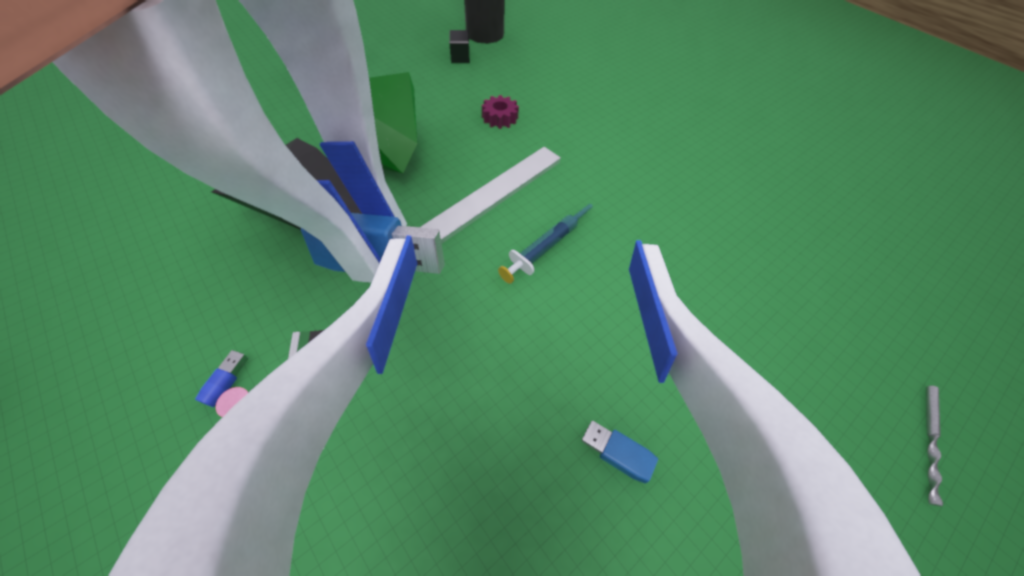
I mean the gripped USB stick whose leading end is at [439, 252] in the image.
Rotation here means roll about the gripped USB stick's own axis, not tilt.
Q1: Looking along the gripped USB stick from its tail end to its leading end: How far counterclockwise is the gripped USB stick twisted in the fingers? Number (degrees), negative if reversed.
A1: 17
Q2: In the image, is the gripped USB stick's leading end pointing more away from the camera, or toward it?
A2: toward
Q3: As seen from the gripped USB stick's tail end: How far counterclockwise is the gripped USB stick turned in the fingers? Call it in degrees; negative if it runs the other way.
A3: 17
